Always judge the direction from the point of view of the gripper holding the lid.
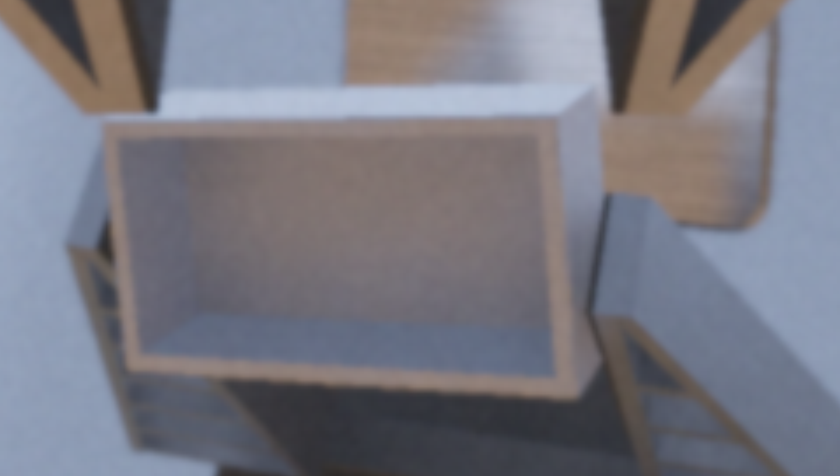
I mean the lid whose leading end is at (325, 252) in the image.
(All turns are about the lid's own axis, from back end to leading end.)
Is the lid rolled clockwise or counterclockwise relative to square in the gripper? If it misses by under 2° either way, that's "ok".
Clockwise
